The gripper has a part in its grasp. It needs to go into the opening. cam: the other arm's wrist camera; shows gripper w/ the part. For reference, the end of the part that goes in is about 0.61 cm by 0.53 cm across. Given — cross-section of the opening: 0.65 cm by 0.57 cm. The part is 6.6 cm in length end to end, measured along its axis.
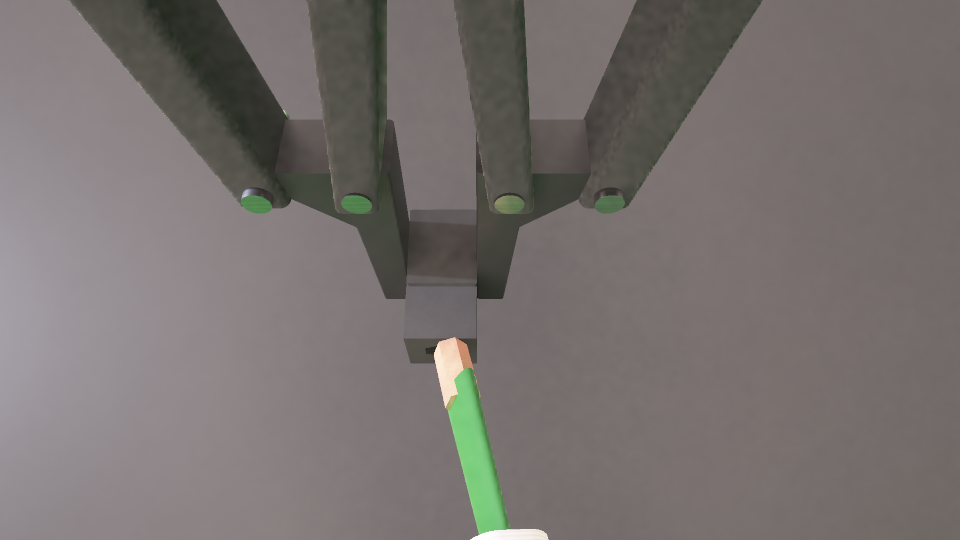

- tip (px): (450, 348)
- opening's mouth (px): (442, 351)
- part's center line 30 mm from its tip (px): (487, 501)
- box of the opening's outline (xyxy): [426, 346, 457, 357]
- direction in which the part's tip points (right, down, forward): [-0.21, -0.66, 0.72]
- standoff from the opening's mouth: 1.3 mm
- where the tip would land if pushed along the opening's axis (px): (450, 341)
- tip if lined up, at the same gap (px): (441, 358)

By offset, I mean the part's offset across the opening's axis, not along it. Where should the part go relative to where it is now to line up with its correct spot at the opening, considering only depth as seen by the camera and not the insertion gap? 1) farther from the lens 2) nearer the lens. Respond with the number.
1

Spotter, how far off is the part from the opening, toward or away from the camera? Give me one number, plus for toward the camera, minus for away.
+5.5 mm

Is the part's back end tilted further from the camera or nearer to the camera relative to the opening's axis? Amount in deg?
nearer, 22.2 deg

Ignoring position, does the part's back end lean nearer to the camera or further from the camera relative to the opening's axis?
nearer

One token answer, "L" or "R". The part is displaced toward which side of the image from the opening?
R

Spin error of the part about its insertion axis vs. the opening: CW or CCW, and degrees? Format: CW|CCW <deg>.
CW 21.6

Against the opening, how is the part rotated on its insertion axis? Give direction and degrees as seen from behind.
Clockwise 21.6°

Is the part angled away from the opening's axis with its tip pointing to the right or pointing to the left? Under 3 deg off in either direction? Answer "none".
left

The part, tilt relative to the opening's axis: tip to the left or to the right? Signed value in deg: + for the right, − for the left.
-11.1
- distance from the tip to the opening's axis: 5.7 mm
